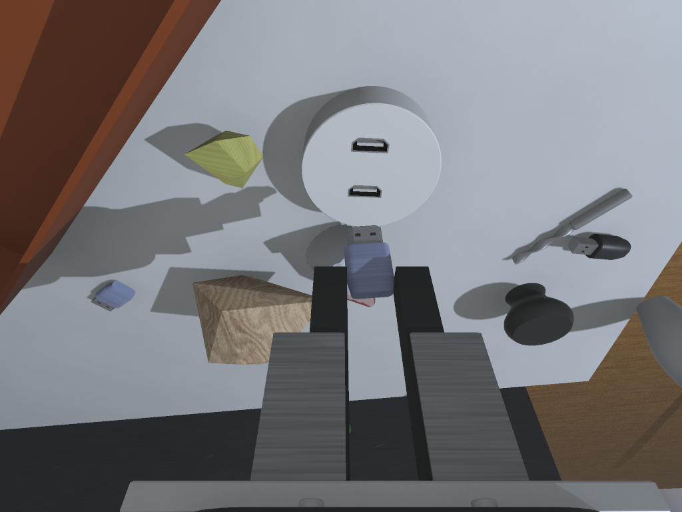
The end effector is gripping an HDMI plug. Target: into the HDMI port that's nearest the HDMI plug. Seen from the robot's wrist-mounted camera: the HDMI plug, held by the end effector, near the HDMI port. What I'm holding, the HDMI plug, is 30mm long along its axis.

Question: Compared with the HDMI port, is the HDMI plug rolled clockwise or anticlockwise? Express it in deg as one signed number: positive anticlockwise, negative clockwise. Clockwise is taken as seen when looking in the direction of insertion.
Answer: 3
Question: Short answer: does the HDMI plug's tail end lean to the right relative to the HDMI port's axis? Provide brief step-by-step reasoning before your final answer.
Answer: Tip at (363, 228)
20 mm back along its center line: (369, 271)
If it were straight, that would be at (366, 263)
The difference has a component of 2.3 px to the right
At about 2.63 px/mm, that's 2.3 / 2.63 = 0.9 mm
Its tail end leans asin(0.9 / 20) = 3° that way, so its tip points to the left
So: yes
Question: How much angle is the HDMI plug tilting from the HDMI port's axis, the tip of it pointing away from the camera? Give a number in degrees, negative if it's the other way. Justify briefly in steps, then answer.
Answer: Tip at (363, 228)
20 mm back along its center line: (369, 271)
If it were straight, that would be at (366, 263)
The difference has a component of 10.4 px further from the camera
At about 1.79 px/mm, that's 10.4 / 1.79 = 5.8 mm
Its tail end leans asin(5.8 / 20) = 17° that way, so its tip points nearer to the camera
So: -17
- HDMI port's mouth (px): (365, 191)
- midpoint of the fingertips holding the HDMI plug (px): (370, 274)
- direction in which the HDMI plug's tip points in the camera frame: [-0.07, -0.88, 0.47]
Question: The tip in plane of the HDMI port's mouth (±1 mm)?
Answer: no
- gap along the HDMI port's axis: 27.3 mm
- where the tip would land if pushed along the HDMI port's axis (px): (361, 190)
